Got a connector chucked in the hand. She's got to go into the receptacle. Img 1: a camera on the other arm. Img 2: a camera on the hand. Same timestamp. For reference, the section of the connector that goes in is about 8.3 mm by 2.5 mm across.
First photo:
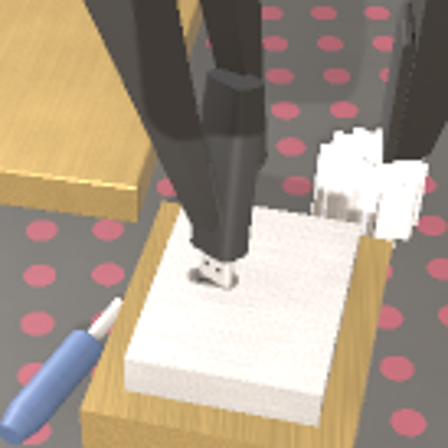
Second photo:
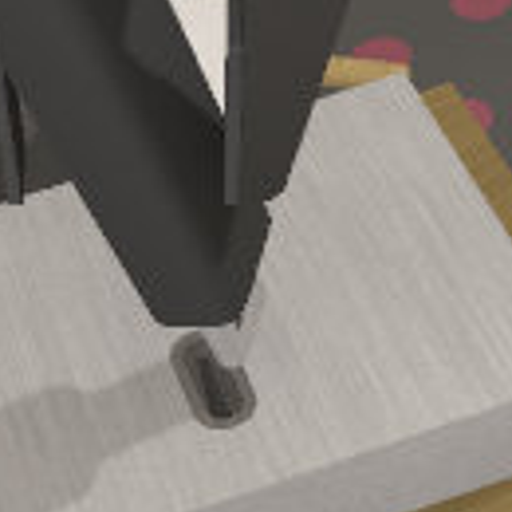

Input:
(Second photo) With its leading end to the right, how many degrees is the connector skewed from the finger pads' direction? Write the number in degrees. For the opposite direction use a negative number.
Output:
20

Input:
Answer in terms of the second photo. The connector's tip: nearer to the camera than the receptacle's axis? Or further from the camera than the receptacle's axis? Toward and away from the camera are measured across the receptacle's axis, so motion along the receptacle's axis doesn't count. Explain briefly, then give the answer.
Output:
The second photo: leading end at [244, 327], receptacle at [212, 378]
The first photo: leading end at [215, 278], receptacle at [213, 278]
Let g be the gap along the axis, d the offset away from the second photo's camera, and s the offset to the right in the second photo
s ≈ 3.2 mm
In the second photo it looks 3.4 mm out along the axis: 0.67 g + 0.74 d - 0.01 s = 3.4
In the first photo it looks -0.1 mm out along the axis: 0.73 g - 0.24 d - 0.63 s = -0.1
Solving: g = 3.2 mm, d = 1.7 mm
So: further

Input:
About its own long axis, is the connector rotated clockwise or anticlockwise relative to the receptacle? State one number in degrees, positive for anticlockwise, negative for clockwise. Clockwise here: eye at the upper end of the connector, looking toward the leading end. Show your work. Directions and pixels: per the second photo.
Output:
Across its leading end, its midline runs from [229, 327] to [258, 327]
Matched to the receptacle, that would run from [229, 334] to [258, 319]
So it's rolled about 34° clockwise
So: -34

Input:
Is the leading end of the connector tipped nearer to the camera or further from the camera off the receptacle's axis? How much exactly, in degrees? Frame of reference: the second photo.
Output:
2 degrees further

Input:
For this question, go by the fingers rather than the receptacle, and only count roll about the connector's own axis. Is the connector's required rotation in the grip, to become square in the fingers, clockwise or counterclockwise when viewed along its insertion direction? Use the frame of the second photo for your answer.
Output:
Counterclockwise

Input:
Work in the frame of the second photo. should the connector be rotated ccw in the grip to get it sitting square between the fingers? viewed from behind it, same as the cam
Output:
yes

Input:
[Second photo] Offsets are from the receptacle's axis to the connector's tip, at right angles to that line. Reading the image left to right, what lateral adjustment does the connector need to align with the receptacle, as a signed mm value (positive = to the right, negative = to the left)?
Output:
-3.2 mm

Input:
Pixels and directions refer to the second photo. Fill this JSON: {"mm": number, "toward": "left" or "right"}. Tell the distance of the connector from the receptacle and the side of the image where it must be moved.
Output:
{"mm": 3.2, "toward": "left"}

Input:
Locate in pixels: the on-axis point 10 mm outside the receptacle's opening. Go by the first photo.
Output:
[215, 241]

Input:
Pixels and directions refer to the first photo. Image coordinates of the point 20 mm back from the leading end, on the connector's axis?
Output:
[224, 190]

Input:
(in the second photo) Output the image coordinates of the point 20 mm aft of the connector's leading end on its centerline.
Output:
[149, 148]

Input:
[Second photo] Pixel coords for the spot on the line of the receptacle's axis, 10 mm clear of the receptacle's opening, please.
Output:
[193, 289]

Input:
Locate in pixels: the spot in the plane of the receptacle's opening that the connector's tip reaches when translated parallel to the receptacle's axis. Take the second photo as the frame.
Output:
[249, 354]

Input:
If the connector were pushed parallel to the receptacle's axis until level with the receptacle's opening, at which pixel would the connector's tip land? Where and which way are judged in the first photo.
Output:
[215, 290]

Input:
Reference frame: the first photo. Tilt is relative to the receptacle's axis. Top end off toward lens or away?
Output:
away

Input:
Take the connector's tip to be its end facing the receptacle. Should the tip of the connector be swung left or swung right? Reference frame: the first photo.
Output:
It should be swung right.

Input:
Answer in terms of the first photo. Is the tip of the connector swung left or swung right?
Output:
It's swung left.
